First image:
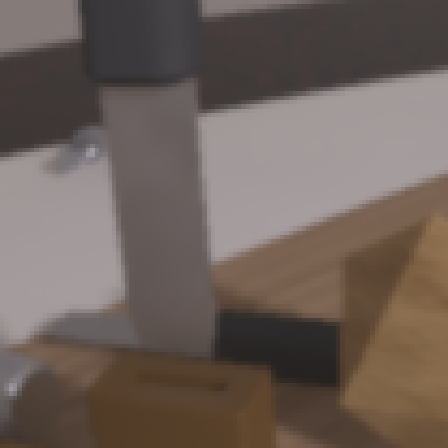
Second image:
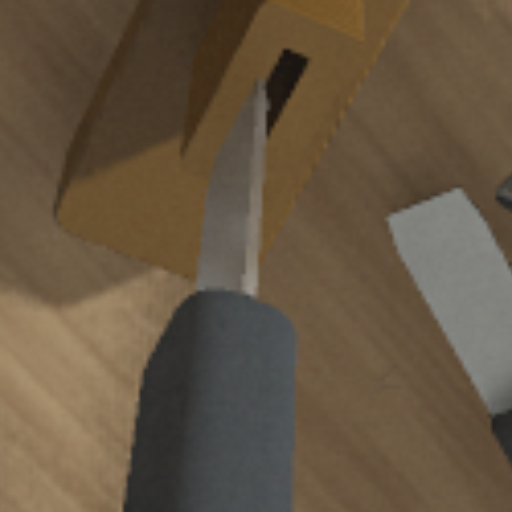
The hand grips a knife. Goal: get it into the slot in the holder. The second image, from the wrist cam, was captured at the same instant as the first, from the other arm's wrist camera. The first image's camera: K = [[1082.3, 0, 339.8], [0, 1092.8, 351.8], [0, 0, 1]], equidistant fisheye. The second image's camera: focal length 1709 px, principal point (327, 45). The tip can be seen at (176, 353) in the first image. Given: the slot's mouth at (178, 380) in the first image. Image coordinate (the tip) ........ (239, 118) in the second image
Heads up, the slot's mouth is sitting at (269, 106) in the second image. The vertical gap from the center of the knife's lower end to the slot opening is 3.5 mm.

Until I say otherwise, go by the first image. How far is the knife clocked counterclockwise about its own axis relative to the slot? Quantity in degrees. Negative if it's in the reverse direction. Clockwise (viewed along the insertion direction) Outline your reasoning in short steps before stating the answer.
Across its tip, its midline runs from (141, 349) to (212, 357)
Matched to the slot, that would run from (141, 349) to (212, 357)
So it's rolled about 0°
=> 0
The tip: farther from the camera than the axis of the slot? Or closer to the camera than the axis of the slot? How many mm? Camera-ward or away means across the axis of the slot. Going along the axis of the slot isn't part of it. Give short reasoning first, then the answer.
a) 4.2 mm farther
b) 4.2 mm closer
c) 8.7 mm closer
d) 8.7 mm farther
The first image: tip at (176, 353), slot at (178, 380)
The second image: tip at (239, 118), slot at (269, 106)
Let g be the gap along the axis, d the offset away from the first image's camera, and s the offset to the right in the first image
s ≈ 0.2 mm
In the first image it looks 5.1 mm out along the axis: 0.87 g + 0.49 d = 5.1
In the second image it looks -4.2 mm across the axis (right is positive): -1.0 d - 0.1 s = -4.2
Solving: g = 3.5 mm, d = 4.2 mm
=> a
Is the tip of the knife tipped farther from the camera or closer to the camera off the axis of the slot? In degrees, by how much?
0°
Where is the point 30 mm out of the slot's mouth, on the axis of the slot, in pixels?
(160, 229)
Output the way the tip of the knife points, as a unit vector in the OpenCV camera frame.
[0.04, 0.88, 0.48]
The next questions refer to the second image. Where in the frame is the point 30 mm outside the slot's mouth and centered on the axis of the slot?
(262, 224)
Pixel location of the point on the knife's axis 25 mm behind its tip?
(230, 216)
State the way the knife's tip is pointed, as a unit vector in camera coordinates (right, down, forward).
[0.00, -0.48, 0.88]
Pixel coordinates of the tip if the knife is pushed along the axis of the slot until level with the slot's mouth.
(240, 105)
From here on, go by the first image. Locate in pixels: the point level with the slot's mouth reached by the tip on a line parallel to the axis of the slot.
(178, 369)
